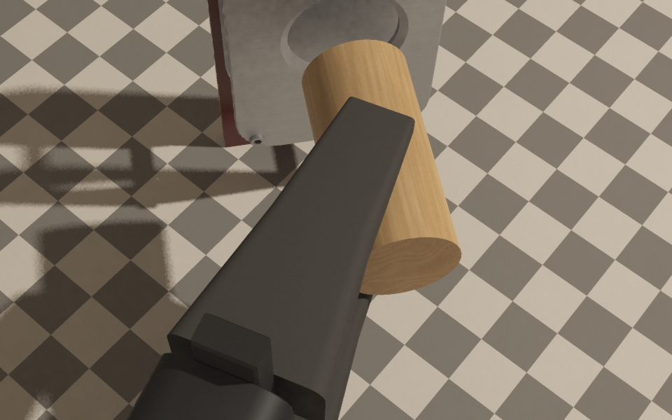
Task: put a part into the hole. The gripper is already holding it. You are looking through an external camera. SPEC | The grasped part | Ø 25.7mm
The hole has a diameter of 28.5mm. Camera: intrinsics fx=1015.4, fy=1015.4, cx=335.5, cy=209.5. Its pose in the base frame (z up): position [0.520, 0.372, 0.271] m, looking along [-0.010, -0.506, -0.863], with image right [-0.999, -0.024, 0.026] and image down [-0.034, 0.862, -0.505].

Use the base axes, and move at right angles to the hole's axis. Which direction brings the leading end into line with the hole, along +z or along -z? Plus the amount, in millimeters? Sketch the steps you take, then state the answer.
Move right ≈ 0.0 mm, along [-0.96, -0.21, 0.19]
Move farther from the camera ≈ 1.3 mm, along [-0.19, -0.04, -0.98]
z: 0.0 × 0.19 + 1.3 × -0.98 = -1.3 mm
So: -z, 1.3 mm
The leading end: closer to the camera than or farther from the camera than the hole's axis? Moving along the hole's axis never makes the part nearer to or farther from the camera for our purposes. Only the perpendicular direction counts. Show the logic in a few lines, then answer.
Leading end at (354, 74), hole at (344, 37)
Gap along the axis ≈ 12.8 mm
Pushed straight in, it lands at (344, 34)
Its miss has a component of 3.3 px closer to the camera
Scale that way ≈ 2.57 px/mm
Offset = 3.3 / 2.57 = 1.3 mm
So: Closer
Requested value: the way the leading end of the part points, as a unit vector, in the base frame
[0.21, -0.98, 0.00]
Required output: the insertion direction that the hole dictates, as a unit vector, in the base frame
[0.21, -0.98, 0.00]
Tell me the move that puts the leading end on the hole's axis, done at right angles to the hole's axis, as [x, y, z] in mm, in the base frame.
[-0.2, -0.1, -1.2]
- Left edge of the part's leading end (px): (302, 88)
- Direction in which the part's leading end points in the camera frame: [-0.19, -0.85, 0.49]
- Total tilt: 0°
